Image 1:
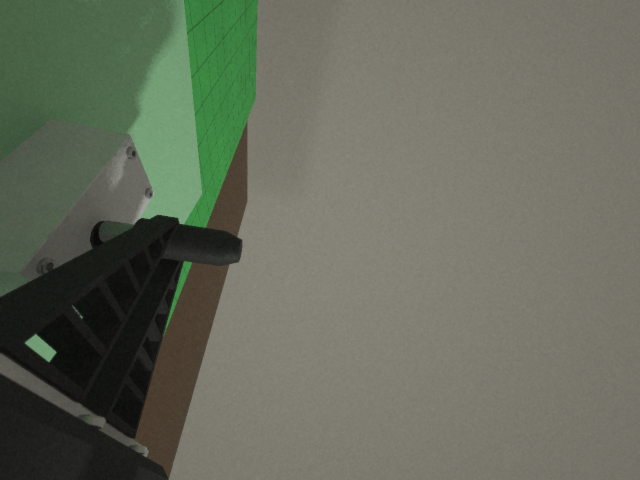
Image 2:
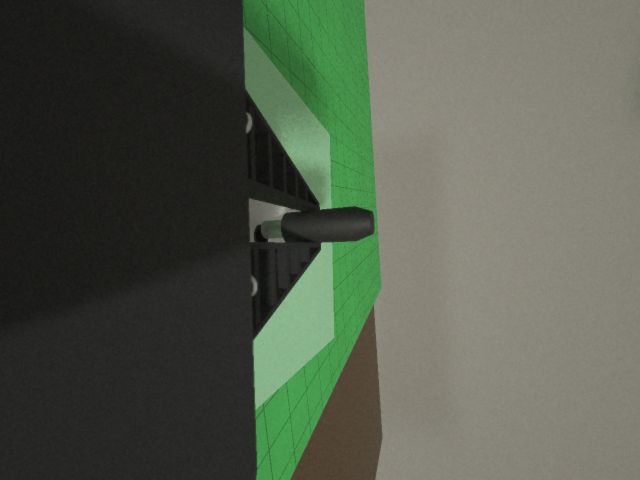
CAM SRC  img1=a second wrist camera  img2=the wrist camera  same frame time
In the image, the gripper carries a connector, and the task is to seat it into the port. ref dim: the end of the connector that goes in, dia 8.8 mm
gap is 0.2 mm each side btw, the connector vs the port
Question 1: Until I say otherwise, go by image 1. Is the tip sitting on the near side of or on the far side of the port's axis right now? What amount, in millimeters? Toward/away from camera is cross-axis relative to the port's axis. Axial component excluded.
2 mm to the near side
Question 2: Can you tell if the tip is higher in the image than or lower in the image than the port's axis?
Higher
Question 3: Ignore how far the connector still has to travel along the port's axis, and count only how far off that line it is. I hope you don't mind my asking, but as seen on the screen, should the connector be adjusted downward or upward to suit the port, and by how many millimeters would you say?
Downward, 2 mm
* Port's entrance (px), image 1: (101, 236)
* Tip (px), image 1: (103, 230)
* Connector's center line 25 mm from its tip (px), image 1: (169, 240)
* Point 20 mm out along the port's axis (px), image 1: (153, 243)
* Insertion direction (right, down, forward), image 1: [-0.98, -0.15, -0.13]
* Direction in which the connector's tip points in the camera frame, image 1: [-0.98, -0.15, -0.13]
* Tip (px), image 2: (263, 230)
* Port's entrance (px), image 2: (261, 236)
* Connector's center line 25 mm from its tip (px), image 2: (309, 226)
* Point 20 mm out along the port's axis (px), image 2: (297, 234)
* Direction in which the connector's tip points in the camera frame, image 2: [-0.92, 0.04, 0.39]
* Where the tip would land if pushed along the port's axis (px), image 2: (261, 230)
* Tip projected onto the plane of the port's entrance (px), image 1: (98, 230)
